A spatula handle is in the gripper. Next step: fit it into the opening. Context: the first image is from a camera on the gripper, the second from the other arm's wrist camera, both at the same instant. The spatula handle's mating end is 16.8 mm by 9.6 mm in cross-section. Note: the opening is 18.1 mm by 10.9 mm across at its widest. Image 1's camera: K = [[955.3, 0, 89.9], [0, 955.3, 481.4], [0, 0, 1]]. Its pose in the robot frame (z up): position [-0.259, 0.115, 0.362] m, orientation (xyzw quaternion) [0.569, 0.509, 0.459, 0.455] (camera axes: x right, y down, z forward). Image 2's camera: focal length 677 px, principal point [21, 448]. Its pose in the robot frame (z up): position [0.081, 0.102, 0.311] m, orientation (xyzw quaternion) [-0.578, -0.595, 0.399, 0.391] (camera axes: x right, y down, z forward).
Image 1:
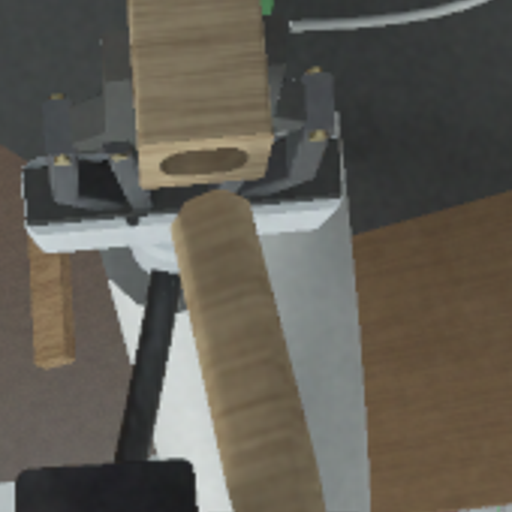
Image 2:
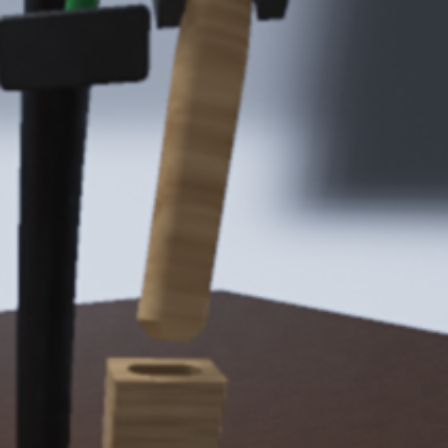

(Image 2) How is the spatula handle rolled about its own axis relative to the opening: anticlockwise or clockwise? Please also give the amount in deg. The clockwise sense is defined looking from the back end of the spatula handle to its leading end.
Anticlockwise, 19°
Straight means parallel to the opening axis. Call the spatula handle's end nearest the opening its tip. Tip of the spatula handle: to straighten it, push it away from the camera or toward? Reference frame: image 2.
Away
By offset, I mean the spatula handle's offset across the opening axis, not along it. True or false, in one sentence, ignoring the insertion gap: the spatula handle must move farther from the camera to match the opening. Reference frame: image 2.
True, it must move farther from the camera.
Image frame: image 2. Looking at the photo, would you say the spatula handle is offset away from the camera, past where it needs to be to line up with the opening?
No
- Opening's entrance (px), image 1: [204, 162]
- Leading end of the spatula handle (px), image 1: [206, 202]
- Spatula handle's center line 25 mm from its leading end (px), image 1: [231, 307]
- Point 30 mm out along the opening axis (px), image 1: [215, 304]
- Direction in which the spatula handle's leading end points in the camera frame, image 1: [-0.15, -0.92, 0.37]
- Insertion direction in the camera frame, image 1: [-0.06, -0.99, 0.15]
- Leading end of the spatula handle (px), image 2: [168, 340]
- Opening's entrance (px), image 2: [164, 369]
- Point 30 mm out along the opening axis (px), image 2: [176, 240]
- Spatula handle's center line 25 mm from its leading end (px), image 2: [185, 229]
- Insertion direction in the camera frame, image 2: [0.00, 0.92, 0.39]
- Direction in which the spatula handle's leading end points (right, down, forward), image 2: [-0.11, 0.98, 0.18]
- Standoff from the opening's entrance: 7.7 mm
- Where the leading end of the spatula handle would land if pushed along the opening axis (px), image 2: [165, 371]
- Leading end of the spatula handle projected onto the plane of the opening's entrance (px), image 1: [203, 166]
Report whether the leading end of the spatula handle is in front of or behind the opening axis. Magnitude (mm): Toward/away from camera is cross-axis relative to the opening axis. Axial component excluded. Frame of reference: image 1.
Behind, 1.9 mm
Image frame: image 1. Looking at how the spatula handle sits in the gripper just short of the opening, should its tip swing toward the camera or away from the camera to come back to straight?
Its tip should swing 12° toward the camera.
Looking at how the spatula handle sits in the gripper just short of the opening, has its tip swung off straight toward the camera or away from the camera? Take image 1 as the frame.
Its tip has swung 12° away from the camera.
